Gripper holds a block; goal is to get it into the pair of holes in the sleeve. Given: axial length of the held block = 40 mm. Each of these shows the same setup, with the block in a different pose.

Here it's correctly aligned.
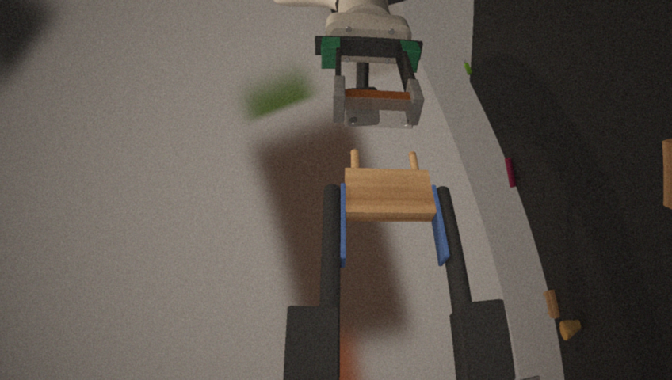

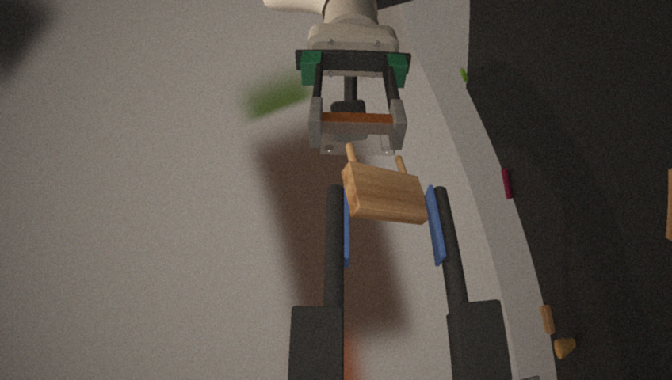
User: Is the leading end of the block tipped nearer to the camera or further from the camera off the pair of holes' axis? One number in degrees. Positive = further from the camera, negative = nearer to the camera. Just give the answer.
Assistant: -3

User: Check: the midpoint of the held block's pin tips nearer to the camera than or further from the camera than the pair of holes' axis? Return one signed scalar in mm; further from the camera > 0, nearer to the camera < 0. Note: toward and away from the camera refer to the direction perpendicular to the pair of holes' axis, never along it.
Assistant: -1.4

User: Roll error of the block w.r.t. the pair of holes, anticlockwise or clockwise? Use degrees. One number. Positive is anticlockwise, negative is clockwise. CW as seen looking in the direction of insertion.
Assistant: -25

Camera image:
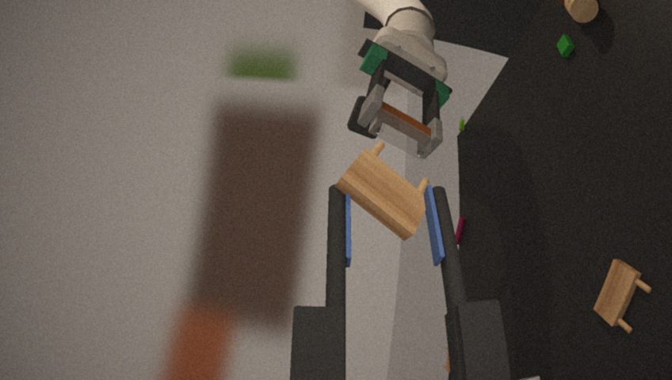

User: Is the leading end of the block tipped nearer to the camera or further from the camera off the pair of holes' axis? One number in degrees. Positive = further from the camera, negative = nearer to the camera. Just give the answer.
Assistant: 9

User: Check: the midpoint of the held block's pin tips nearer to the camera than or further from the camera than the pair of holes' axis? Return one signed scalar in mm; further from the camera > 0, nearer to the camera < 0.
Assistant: -11.8

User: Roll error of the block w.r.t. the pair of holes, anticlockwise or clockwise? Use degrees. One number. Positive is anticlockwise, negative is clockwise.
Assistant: 1

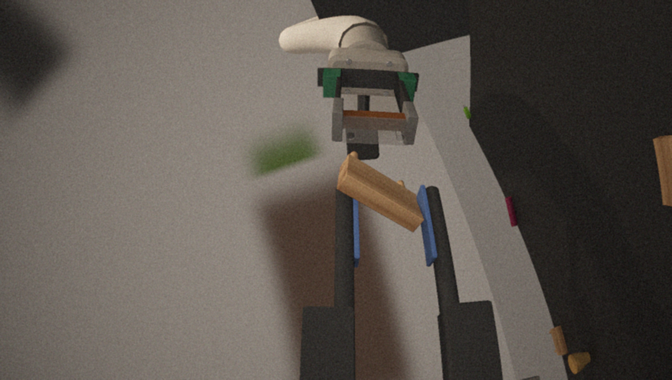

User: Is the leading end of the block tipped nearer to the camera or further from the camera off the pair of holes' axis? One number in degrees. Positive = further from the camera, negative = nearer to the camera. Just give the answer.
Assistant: 15

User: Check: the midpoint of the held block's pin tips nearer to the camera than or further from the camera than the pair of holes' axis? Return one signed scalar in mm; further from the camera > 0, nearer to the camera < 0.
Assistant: 3.5

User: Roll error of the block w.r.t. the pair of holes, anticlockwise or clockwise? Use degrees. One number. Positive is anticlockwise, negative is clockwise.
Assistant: -29

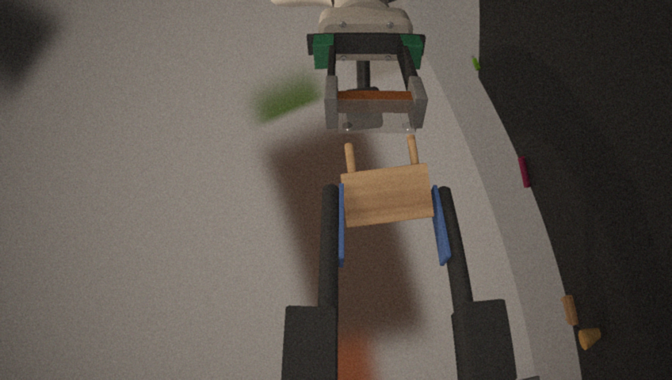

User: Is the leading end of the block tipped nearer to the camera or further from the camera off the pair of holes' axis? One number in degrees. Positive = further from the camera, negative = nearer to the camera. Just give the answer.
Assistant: -33

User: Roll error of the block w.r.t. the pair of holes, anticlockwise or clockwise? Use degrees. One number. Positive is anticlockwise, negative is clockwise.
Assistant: 10

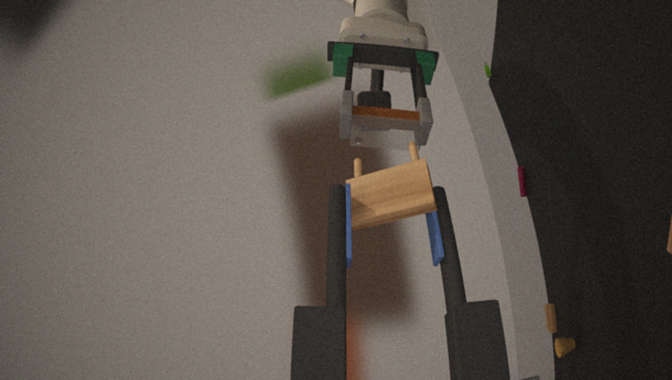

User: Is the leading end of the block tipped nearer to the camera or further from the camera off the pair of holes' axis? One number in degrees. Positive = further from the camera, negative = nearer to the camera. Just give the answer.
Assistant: 3

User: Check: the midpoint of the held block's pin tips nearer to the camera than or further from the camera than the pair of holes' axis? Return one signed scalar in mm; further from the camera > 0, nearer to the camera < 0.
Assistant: -6.9

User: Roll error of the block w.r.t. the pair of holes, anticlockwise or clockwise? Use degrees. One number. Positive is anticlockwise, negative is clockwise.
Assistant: 26

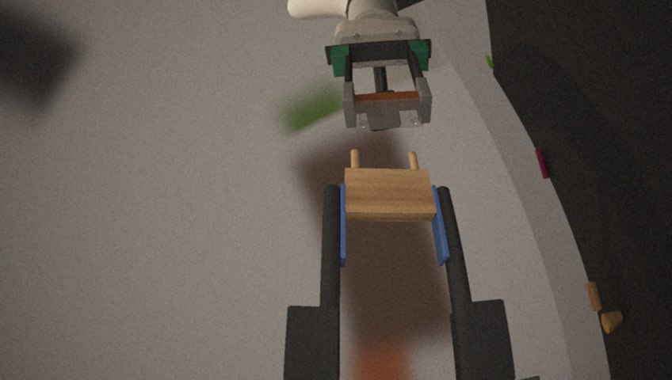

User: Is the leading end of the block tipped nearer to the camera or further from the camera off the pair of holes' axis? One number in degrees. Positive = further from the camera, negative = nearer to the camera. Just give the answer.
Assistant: -2

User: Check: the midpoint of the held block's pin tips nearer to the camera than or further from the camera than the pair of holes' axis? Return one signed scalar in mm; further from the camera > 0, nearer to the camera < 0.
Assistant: -1.9

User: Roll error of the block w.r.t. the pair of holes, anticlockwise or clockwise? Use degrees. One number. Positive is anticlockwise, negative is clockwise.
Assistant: -9

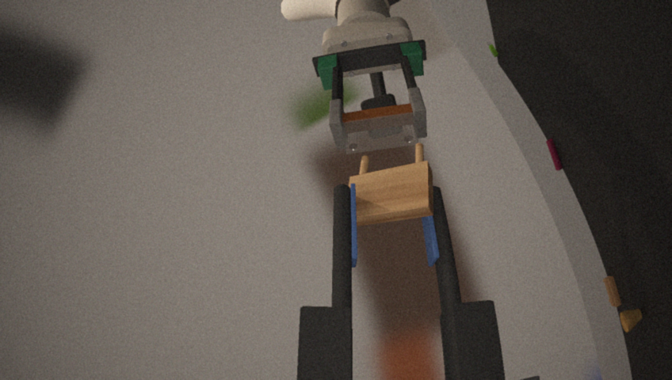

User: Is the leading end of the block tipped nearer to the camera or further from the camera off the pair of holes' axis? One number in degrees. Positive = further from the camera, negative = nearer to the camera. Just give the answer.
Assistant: -1

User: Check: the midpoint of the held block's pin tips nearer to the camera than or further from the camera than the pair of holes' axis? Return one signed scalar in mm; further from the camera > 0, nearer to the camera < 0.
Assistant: -0.3

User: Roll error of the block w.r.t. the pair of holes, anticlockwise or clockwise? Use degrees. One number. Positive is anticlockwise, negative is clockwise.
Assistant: 16
